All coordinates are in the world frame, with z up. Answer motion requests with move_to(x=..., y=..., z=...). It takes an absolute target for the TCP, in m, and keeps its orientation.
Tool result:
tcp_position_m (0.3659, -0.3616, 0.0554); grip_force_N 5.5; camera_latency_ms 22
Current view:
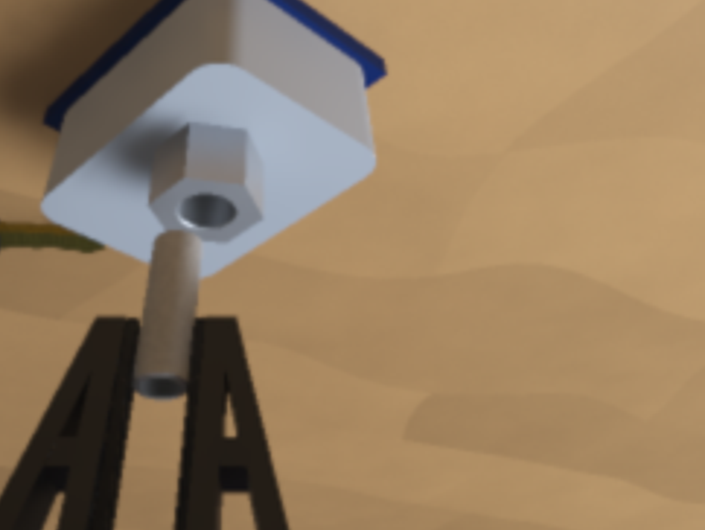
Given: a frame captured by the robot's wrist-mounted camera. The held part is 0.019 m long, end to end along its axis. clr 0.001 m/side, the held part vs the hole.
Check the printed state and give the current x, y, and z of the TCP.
(0.3659, -0.3616, 0.0554)
